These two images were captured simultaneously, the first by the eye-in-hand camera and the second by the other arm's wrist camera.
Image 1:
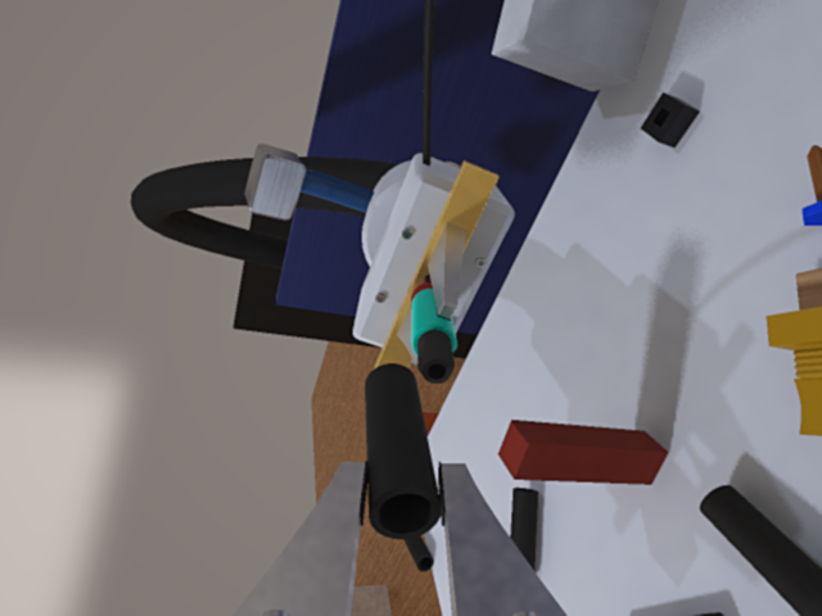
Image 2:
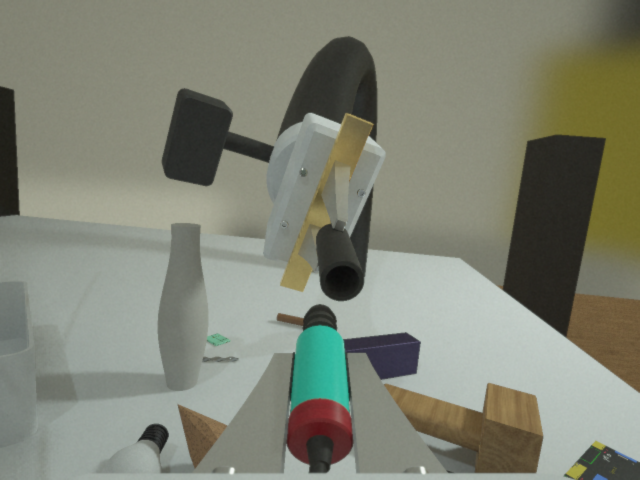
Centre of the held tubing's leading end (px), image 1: (390, 384)
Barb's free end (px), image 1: (436, 371)
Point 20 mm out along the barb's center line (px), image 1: (440, 409)
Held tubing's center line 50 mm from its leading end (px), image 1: (404, 508)
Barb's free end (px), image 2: (319, 315)
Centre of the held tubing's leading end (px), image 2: (342, 281)
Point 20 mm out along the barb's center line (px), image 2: (319, 288)
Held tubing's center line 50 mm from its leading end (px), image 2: (332, 240)
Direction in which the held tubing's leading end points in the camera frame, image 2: [0.04, 0.31, -0.95]
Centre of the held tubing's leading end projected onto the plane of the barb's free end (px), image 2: (342, 285)
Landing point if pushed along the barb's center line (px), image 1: (391, 379)
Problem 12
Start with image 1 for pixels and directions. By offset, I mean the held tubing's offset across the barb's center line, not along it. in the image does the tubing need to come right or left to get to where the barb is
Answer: right
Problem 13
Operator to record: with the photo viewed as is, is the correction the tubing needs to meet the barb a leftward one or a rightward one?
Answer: Rightward
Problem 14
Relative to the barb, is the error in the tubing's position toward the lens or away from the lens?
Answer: Away from the lens
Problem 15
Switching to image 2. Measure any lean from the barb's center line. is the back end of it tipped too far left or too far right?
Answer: left
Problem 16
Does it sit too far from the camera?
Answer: No.
